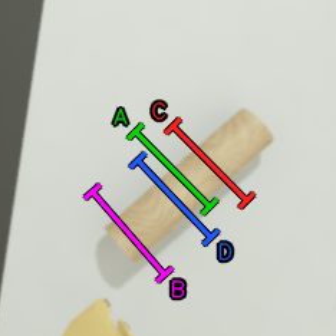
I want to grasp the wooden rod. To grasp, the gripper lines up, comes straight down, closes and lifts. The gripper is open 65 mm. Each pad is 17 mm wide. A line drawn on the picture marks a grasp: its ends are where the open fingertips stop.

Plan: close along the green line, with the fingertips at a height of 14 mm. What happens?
It's held firmly, and lifts cleanly.
